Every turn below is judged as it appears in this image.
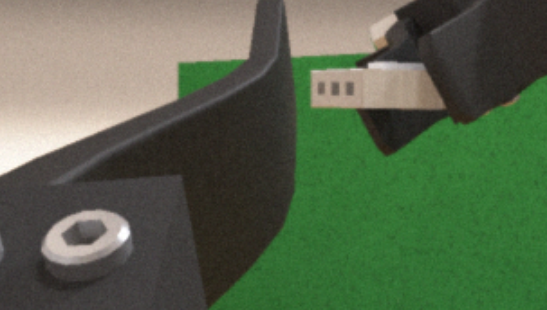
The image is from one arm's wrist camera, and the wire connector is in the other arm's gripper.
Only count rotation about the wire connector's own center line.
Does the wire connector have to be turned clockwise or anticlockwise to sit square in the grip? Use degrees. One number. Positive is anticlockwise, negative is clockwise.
20

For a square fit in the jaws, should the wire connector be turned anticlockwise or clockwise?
anticlockwise

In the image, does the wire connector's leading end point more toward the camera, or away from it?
toward
